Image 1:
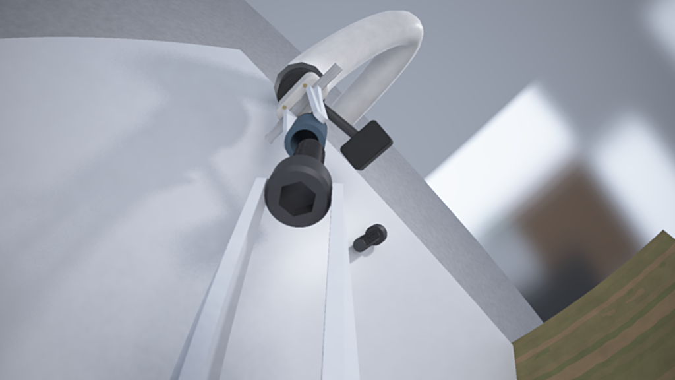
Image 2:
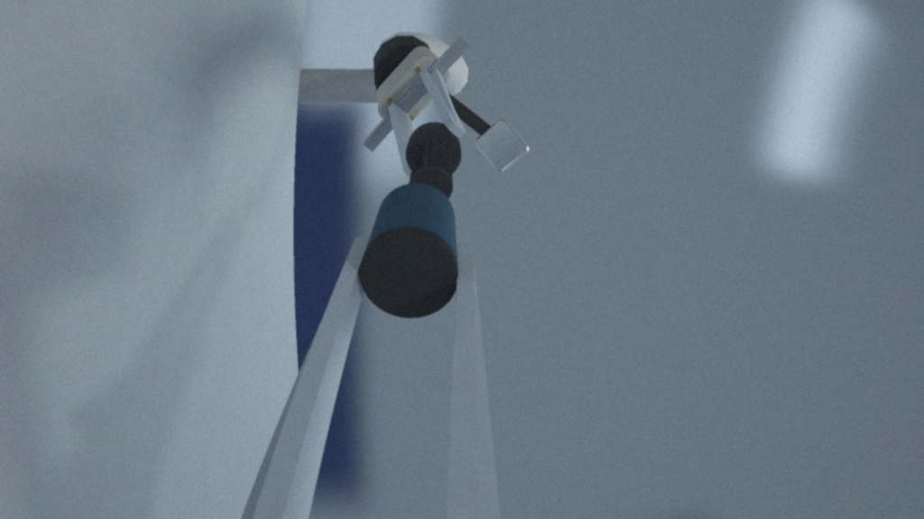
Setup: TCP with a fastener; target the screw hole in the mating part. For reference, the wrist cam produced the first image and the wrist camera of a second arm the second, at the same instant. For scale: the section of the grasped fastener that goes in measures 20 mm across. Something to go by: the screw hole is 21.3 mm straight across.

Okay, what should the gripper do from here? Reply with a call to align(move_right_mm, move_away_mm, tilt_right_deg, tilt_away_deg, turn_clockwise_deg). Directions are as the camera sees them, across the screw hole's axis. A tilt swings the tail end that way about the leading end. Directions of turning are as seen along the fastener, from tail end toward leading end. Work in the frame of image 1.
align(-5.7, 2.7, 0, 0, 0)
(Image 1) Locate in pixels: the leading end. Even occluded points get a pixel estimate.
(310, 152)
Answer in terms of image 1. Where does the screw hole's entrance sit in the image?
(304, 143)
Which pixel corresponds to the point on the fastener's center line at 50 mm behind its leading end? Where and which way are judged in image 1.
(302, 180)
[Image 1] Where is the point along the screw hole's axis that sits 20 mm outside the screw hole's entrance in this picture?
(301, 150)
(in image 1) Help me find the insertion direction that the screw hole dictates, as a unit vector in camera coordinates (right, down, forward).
[0.01, -0.38, 0.93]
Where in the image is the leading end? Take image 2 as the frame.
(430, 187)
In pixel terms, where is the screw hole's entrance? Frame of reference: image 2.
(416, 219)
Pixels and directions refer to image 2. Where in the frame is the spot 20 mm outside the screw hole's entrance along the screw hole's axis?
(418, 201)
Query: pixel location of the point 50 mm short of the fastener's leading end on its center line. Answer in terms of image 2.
(433, 157)
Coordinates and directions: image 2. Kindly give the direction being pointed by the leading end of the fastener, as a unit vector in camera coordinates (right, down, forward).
[0.04, 0.47, -0.88]
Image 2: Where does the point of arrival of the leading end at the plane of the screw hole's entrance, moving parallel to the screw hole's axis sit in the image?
(429, 210)
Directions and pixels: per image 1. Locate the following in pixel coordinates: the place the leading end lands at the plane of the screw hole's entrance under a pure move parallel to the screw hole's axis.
(313, 142)
